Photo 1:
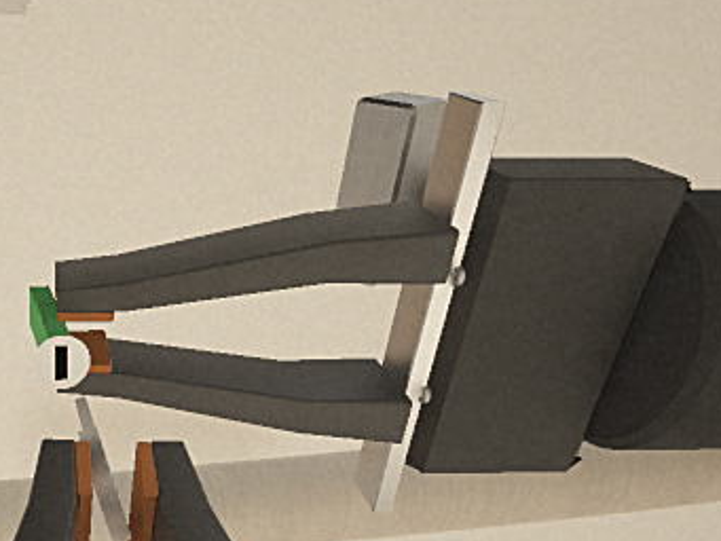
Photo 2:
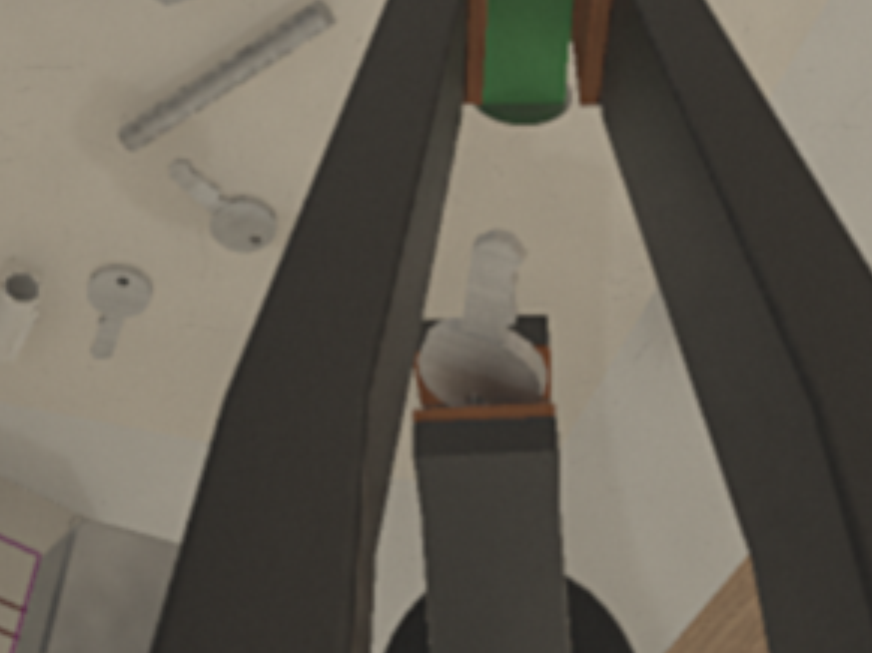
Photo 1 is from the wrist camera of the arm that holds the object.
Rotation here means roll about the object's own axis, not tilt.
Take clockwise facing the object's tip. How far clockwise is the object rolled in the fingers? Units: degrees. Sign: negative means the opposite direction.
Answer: 19
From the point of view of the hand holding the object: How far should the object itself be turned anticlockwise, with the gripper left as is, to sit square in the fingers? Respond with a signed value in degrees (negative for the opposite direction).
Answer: -19
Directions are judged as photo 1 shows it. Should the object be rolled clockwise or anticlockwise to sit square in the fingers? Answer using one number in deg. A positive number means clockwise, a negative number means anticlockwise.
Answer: 19
